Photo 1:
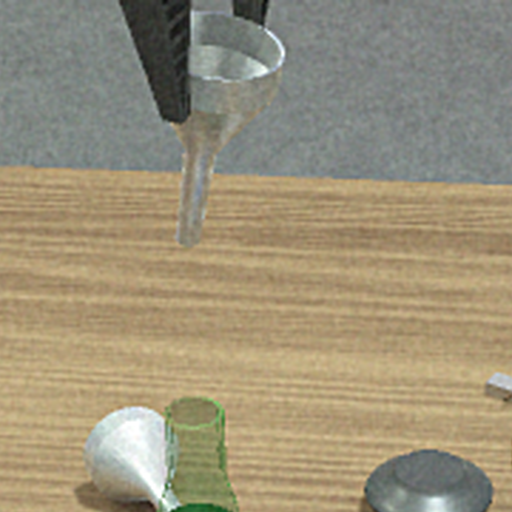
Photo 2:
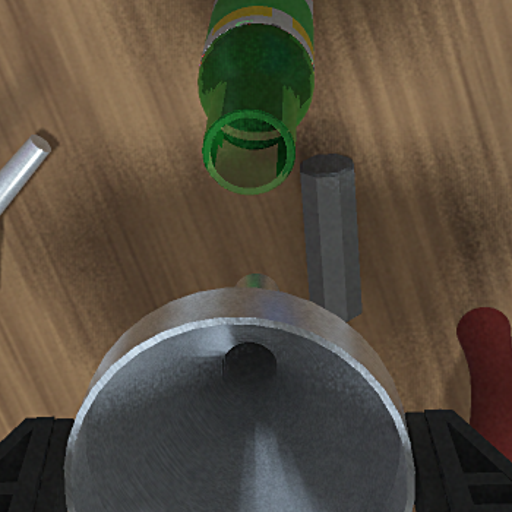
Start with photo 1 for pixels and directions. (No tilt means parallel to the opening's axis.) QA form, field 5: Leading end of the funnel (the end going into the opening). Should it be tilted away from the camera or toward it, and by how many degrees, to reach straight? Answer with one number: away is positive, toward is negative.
-6°
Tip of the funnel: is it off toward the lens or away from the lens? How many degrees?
Away from the lens, 6°
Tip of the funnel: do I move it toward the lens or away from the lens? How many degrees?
Toward the lens, 6°
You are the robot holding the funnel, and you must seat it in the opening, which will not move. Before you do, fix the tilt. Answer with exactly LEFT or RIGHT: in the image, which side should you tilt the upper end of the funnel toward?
LEFT
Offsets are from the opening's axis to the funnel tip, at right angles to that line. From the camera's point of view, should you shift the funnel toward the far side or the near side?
The far side
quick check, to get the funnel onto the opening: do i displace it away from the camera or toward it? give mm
away from the camera, 5 mm
